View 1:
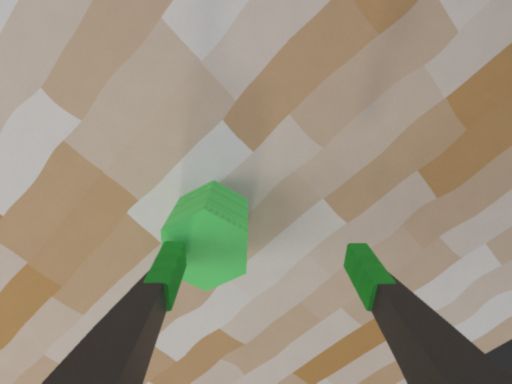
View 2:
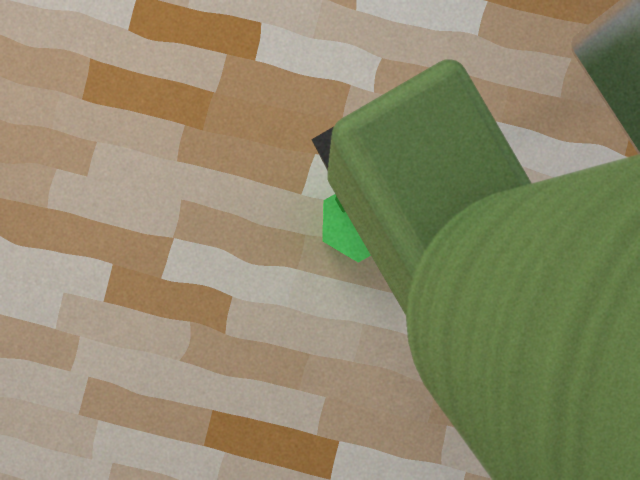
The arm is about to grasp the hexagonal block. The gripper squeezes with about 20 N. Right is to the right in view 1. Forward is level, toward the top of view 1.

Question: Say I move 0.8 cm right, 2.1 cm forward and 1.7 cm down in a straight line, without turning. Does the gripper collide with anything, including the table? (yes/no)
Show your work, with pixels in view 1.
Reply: Path of the gripper's tip: (266, 254) to (281, 197)
Height above the table: 4.1 cm to 2.4 cm
After 0.6 cm, a finger hits the hexagonal block at (190, 252).
Answer: yes
